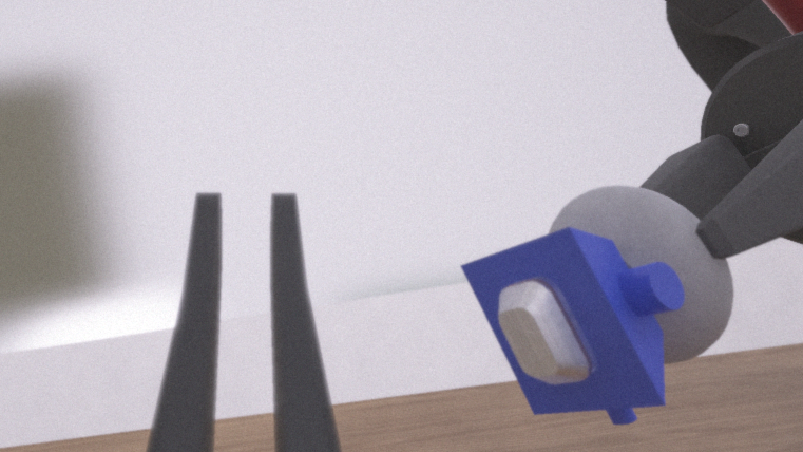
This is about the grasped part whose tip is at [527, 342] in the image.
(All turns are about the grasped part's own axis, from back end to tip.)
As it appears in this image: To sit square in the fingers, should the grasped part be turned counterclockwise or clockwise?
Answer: Counterclockwise

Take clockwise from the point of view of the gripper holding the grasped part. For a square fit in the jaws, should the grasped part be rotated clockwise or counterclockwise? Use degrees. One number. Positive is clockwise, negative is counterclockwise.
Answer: 4

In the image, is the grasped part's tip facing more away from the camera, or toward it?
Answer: Toward
